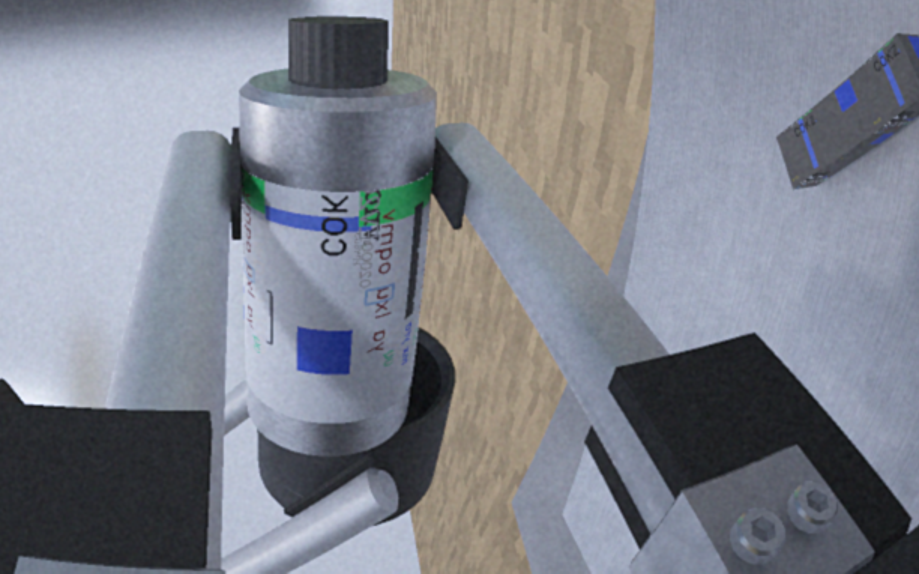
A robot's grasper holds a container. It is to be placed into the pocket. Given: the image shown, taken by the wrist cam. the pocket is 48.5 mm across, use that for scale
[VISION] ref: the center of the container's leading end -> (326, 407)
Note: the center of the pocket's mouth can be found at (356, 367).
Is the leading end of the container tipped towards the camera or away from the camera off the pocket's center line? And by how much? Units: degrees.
Towards, 3.4°
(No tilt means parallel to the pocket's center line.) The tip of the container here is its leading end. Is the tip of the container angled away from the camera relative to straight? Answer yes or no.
no
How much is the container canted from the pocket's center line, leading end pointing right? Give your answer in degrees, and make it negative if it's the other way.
+0.4
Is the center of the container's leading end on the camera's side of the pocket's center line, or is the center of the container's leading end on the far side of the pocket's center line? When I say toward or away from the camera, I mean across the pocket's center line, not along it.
Camera's side
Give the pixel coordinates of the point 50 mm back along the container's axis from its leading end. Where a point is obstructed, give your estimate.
(335, 227)
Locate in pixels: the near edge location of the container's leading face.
(321, 455)
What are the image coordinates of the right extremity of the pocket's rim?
(442, 370)
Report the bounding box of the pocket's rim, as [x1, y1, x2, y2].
[269, 317, 441, 428]
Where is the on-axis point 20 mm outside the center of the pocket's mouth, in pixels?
(361, 309)
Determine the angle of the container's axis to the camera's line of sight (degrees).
49.5°
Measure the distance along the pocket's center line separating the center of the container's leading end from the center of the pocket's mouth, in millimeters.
2.8 mm
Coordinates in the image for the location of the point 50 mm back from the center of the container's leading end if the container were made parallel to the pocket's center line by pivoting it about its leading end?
(336, 233)
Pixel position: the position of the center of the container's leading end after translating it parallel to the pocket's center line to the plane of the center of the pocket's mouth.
(326, 414)
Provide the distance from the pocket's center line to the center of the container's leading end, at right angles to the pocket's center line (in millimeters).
21.1 mm
